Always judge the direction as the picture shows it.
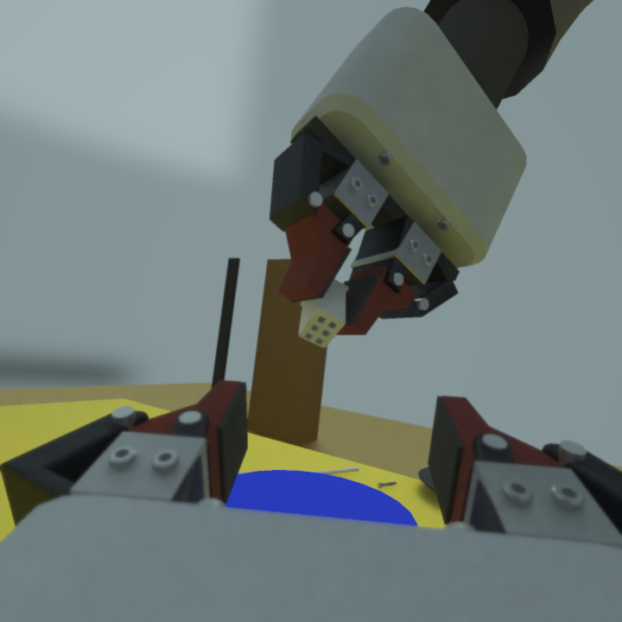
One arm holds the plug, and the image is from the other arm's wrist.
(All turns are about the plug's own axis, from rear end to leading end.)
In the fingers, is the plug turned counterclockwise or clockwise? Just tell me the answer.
counterclockwise

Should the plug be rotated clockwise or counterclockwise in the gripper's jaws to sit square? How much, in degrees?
14.5° clockwise
